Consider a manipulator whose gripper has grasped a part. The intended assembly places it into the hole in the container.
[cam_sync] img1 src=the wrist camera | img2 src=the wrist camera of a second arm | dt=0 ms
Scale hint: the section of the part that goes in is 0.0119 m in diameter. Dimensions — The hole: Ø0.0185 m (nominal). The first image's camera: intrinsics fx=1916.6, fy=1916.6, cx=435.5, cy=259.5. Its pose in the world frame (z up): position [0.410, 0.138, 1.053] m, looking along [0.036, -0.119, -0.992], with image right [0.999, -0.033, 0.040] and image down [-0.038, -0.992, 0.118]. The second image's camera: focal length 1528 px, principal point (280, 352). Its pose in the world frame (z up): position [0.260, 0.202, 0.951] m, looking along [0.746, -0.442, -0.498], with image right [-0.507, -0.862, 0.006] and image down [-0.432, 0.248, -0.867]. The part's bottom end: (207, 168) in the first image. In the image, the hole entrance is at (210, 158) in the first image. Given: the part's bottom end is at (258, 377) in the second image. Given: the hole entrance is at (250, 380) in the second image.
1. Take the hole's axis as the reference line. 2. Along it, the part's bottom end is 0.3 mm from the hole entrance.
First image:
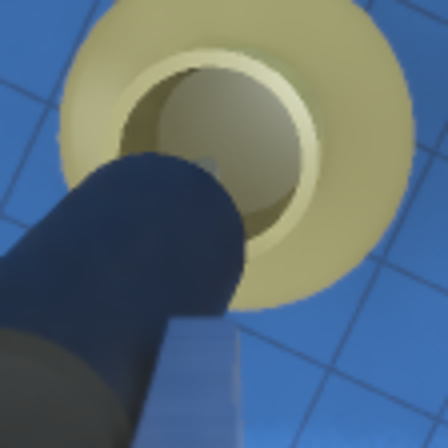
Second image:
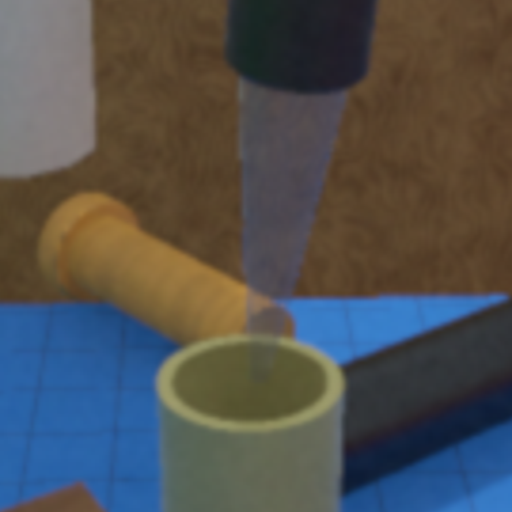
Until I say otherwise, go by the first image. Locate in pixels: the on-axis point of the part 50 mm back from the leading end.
(130, 277)
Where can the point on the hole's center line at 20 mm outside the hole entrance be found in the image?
(193, 172)
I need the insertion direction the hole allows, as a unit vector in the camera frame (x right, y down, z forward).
[-0.04, -0.12, 0.99]
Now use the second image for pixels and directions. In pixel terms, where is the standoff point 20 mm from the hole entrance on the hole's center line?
(249, 225)
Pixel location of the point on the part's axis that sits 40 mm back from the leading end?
(297, 49)
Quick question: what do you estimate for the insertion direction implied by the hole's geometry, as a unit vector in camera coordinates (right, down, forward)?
[-0.01, 0.87, 0.50]
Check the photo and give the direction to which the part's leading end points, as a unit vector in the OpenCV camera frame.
[-0.11, 0.87, 0.49]
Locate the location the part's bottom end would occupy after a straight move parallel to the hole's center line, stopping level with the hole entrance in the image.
(258, 379)
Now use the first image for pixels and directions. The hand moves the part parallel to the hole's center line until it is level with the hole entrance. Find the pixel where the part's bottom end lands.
(207, 168)
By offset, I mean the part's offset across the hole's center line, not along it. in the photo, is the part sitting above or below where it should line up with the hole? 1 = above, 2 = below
2
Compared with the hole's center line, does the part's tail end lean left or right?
left
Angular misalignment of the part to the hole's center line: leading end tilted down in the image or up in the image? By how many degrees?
up, 5°
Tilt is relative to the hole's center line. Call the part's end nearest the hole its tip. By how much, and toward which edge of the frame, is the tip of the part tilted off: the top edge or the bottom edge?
5° toward the top edge
